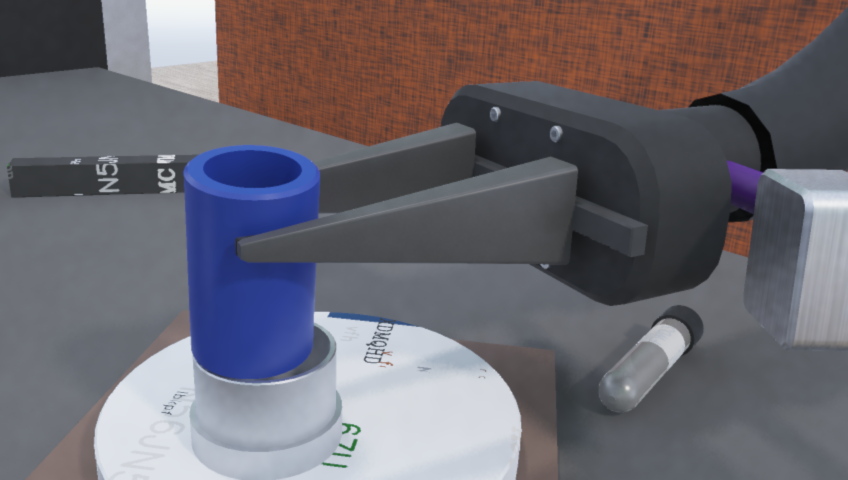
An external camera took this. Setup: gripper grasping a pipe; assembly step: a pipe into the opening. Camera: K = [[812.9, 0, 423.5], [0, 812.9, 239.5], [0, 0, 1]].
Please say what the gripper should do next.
Swing the pipe's top 6° away from the camera, pivoting on its lower end. Shift the pipe 3.8 mm right. Then guide it straight in.
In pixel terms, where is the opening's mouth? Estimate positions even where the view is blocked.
[265, 346]
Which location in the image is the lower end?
[252, 342]
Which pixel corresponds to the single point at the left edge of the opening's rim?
[198, 349]
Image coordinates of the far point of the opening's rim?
[264, 316]
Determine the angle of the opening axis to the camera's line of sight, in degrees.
61
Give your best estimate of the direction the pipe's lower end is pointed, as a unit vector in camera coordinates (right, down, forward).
[-0.10, 0.88, 0.46]
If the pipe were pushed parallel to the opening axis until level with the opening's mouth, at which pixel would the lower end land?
[253, 348]
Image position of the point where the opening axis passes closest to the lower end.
[265, 340]
